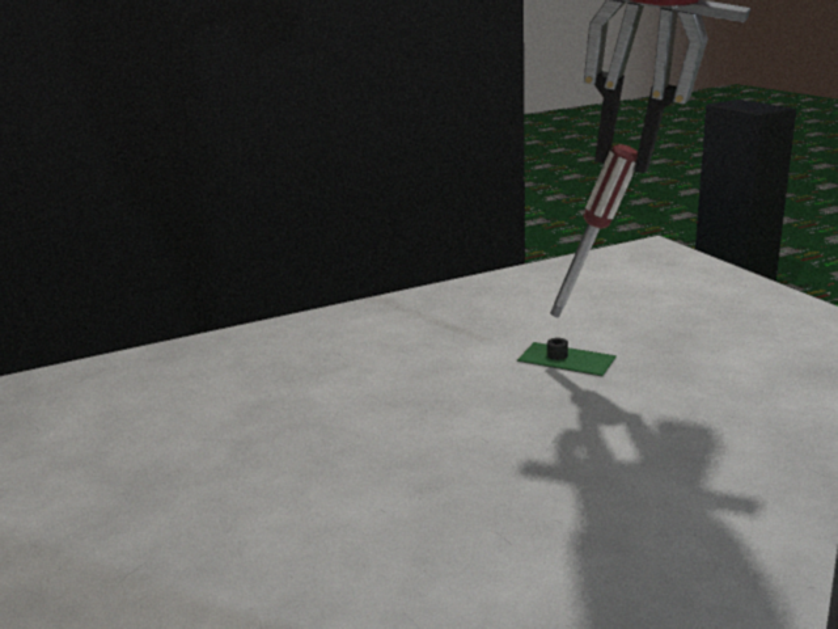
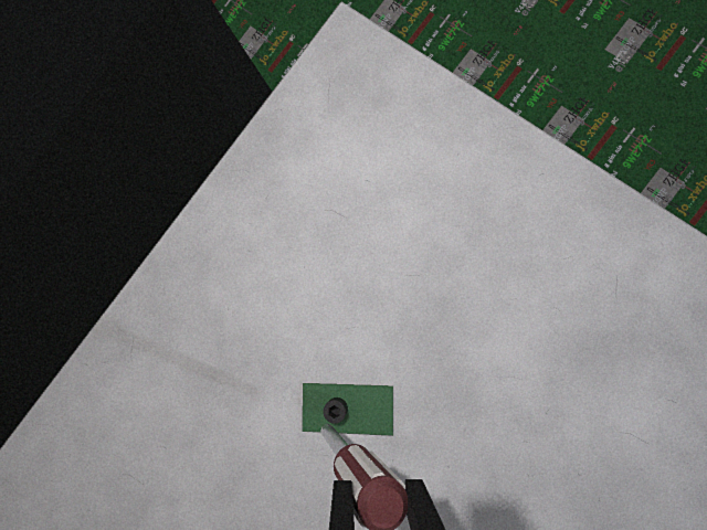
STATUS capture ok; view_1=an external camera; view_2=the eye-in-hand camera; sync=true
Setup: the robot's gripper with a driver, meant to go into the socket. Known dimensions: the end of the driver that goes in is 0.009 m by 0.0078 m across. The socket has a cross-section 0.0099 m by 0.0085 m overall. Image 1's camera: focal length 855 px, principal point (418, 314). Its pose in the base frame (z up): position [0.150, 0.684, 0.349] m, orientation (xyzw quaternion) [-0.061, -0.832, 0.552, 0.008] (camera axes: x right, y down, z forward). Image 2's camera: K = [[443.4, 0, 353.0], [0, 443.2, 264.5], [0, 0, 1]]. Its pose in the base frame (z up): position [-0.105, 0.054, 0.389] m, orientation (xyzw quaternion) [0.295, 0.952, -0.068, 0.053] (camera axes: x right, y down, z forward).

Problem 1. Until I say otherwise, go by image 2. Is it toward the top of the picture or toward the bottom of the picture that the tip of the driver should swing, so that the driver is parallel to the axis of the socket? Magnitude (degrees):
up, 3.1 deg
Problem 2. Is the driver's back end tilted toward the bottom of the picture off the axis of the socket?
no
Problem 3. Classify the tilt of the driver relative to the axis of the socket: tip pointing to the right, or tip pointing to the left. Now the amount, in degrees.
left, 20.6 deg
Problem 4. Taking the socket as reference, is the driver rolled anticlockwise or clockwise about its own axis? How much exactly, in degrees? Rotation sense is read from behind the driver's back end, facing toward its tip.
0.0 deg
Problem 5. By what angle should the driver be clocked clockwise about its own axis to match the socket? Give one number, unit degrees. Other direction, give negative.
0.0
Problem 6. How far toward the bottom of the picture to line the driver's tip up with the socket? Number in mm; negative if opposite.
-6.2
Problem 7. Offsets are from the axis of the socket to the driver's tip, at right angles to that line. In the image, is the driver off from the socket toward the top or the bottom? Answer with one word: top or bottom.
bottom
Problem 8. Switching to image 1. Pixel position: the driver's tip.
(554, 315)
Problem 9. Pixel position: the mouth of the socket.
(557, 342)
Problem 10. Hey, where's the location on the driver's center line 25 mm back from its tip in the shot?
(566, 287)
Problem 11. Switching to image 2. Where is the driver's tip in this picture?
(326, 429)
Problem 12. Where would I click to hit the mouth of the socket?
(334, 411)
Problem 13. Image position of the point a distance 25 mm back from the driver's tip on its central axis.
(333, 438)
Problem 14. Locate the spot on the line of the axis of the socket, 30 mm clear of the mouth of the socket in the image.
(326, 422)
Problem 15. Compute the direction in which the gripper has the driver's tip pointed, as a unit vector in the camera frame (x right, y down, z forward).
[-0.22, 0.15, 0.96]
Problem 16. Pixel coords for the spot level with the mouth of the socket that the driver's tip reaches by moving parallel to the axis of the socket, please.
(333, 420)
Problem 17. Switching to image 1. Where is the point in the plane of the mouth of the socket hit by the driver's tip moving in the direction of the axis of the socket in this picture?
(554, 345)
